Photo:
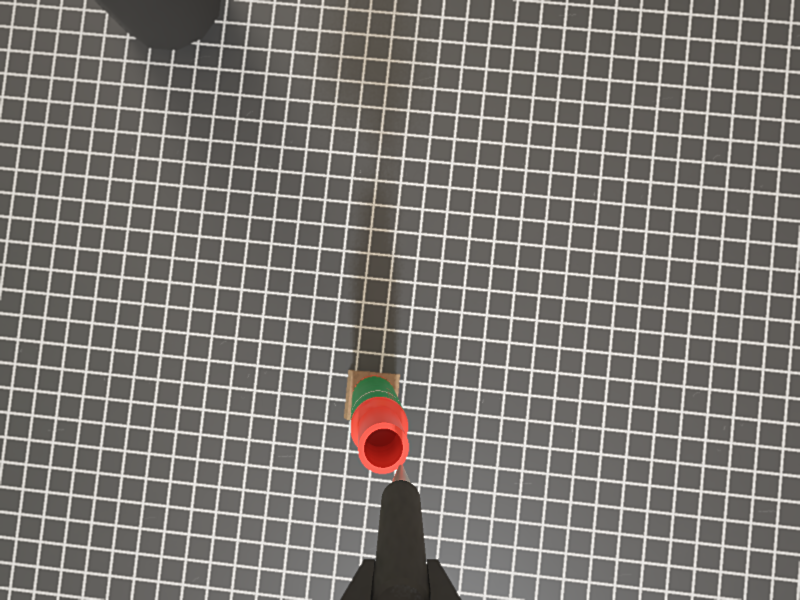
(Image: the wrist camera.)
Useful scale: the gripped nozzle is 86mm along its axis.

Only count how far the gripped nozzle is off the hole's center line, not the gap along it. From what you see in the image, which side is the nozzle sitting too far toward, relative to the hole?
The right
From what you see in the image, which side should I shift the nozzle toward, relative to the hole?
The left
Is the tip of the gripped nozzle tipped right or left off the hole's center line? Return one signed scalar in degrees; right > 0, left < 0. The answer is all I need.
+6
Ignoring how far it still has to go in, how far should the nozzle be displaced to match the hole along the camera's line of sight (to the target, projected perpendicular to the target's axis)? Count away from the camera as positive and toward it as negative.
-7.7 mm
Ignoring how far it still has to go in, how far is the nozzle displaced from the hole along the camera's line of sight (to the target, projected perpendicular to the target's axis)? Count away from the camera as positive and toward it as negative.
+7.7 mm
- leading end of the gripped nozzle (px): (400, 466)
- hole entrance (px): (383, 448)
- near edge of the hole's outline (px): (378, 429)
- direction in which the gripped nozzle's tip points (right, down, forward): [0.00, 0.00, 1.00]
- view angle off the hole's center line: 18°
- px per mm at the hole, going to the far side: 2.3
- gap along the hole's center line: 6.1 mm
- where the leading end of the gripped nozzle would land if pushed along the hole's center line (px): (399, 461)
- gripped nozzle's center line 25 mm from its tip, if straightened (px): (407, 491)
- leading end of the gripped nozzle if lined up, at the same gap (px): (384, 452)
